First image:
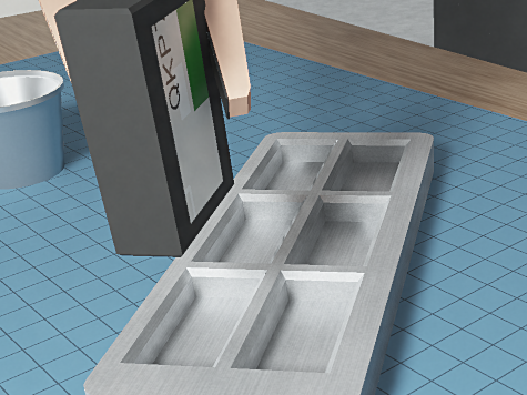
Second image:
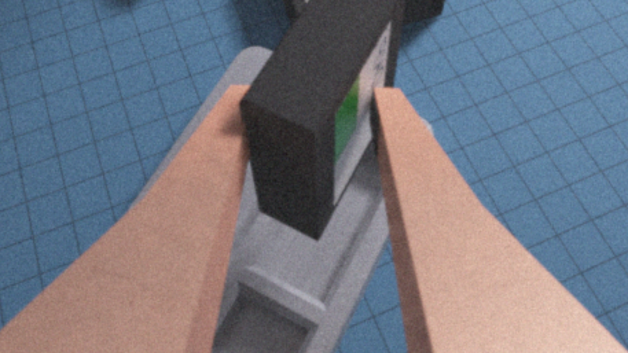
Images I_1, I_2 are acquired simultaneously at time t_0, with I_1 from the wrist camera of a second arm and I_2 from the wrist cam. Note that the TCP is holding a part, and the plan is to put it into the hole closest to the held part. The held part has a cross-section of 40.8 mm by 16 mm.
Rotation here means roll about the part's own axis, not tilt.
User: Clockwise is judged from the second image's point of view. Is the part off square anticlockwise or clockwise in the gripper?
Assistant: clockwise
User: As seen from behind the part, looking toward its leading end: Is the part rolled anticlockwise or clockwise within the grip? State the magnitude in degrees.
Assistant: clockwise, 27 degrees
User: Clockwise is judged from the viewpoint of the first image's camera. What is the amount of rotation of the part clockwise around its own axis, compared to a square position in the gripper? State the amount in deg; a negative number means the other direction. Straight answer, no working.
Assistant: 27
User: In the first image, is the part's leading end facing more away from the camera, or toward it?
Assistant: away
